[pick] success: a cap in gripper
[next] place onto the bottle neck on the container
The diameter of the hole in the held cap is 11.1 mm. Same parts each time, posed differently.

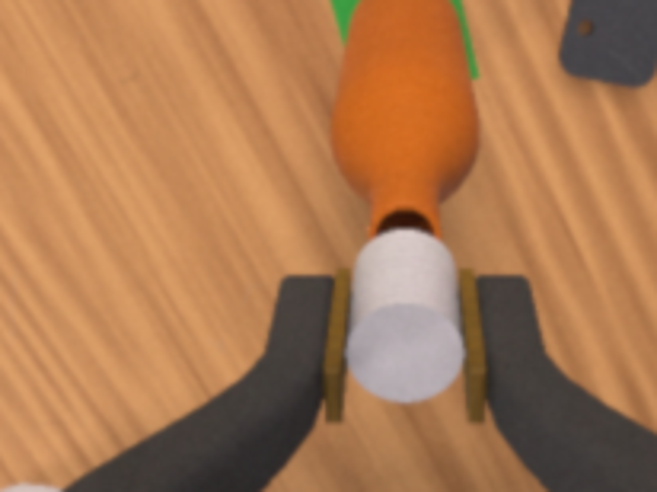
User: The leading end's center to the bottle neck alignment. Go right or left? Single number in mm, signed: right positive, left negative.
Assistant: 0.0

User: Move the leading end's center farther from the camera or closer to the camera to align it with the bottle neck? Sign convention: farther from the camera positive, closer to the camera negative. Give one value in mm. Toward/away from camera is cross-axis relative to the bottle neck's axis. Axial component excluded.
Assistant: -0.2

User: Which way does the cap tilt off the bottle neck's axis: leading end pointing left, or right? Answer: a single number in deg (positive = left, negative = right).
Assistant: 0

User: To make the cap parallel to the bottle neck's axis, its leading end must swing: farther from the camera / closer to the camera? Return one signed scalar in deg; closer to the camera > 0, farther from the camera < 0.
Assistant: 0

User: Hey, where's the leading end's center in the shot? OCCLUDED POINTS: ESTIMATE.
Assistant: (405, 274)

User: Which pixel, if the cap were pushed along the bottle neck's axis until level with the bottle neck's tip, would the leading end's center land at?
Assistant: (405, 237)

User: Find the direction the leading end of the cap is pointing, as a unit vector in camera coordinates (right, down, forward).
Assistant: [0.00, -0.44, 0.90]

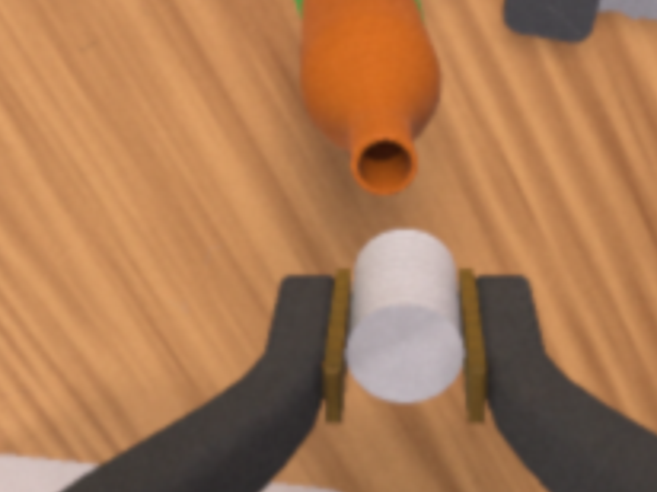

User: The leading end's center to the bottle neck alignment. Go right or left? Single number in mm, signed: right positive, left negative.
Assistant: -0.2

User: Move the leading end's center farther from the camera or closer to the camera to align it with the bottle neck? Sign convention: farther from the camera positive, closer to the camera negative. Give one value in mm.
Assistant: -4.7

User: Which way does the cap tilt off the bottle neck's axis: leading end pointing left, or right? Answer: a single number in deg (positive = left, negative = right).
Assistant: -5

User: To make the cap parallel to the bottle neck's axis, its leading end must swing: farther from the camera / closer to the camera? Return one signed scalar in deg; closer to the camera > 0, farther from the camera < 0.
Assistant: +1

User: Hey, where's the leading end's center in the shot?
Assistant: (405, 274)

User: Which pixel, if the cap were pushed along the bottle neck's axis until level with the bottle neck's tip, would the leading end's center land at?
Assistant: (390, 191)

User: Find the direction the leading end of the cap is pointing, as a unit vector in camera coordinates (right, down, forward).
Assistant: [0.00, -0.45, 0.90]

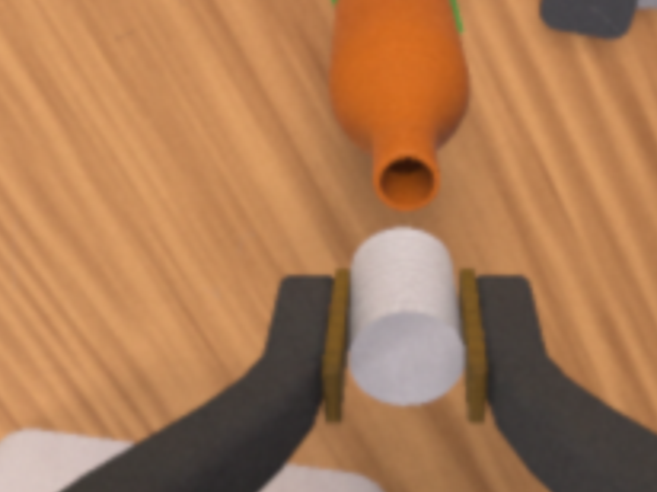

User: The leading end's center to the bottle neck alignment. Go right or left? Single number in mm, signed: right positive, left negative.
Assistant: +1.7

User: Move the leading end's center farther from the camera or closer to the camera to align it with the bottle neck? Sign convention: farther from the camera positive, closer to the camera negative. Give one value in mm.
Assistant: -0.8

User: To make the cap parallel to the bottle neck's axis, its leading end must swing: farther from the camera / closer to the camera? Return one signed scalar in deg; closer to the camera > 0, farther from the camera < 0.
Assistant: -1

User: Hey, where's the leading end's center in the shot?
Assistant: (401, 271)

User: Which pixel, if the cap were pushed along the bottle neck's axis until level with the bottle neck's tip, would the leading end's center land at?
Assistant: (396, 187)

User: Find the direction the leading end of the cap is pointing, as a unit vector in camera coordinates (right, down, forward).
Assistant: [-0.03, -0.50, 0.86]

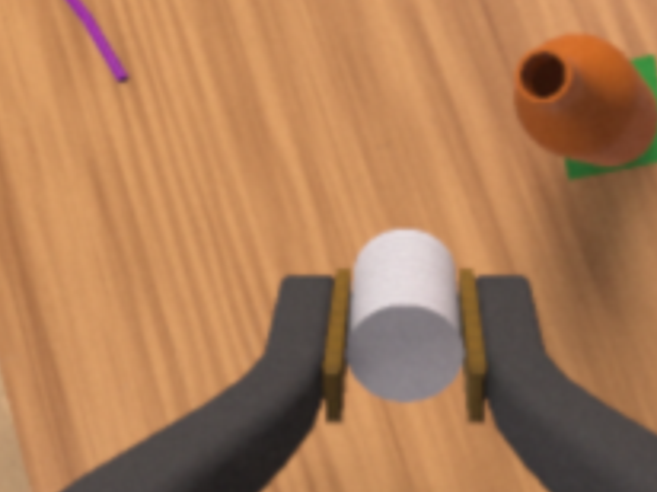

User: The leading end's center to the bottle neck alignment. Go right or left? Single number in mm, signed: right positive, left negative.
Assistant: +9.0

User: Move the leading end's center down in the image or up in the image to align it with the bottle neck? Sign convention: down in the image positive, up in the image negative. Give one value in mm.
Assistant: -32.4

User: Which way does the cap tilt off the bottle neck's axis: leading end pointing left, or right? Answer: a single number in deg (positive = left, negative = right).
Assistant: +16

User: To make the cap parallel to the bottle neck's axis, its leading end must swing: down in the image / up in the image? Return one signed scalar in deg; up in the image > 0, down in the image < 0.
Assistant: -24

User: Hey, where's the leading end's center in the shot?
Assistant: (405, 274)

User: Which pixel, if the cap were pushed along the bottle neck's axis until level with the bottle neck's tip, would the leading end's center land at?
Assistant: (494, 251)

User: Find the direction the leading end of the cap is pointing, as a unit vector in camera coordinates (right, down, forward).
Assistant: [0.00, -0.45, 0.90]

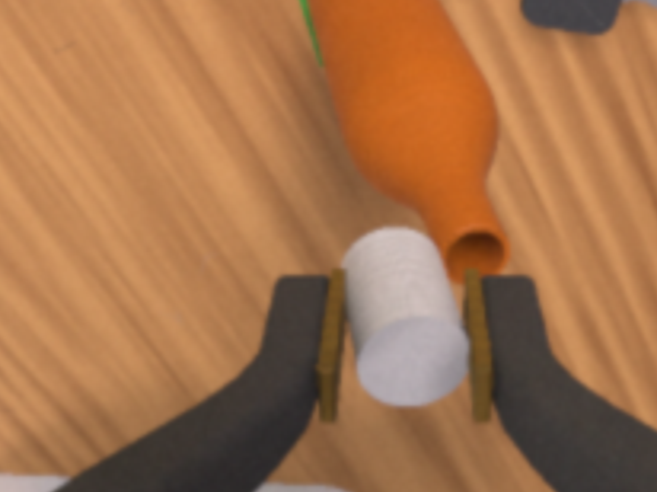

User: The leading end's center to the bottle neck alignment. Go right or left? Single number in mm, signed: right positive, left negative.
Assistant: +11.6

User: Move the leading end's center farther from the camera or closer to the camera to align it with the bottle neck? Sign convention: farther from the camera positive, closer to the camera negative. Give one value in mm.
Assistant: +6.2

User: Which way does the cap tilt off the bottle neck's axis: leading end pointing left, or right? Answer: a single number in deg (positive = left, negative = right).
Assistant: -1

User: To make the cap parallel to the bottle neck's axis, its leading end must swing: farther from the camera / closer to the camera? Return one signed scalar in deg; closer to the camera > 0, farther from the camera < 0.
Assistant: +1

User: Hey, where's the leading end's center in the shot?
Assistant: (390, 269)

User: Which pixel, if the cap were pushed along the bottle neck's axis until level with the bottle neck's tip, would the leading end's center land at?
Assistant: (385, 250)

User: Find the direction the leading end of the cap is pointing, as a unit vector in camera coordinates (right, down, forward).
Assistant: [-0.16, -0.53, 0.83]

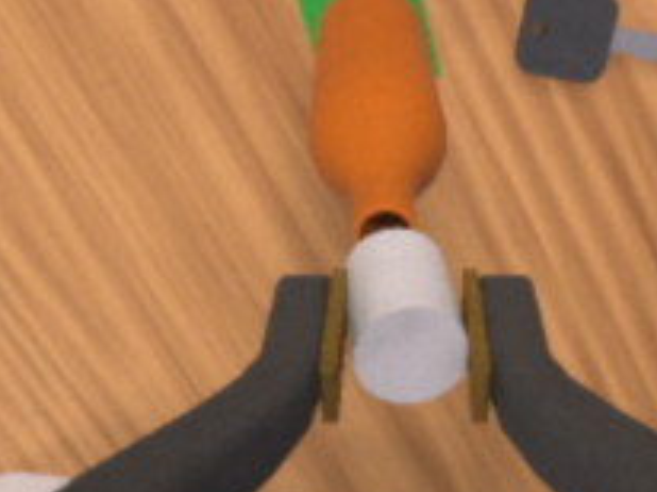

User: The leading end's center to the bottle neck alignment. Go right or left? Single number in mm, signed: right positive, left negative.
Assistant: -0.9

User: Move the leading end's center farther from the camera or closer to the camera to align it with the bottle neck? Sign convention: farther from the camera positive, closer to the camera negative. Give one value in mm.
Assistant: +7.5

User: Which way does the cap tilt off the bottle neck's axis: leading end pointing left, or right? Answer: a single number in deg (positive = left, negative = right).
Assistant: +3

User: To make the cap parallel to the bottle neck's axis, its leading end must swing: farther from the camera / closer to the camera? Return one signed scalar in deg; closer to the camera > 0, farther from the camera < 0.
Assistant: -1

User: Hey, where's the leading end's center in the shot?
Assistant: (394, 273)

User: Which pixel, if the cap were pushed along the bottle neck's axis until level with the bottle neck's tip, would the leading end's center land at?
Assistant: (387, 192)

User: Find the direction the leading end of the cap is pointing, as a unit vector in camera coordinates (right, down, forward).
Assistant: [-0.11, -0.47, 0.88]
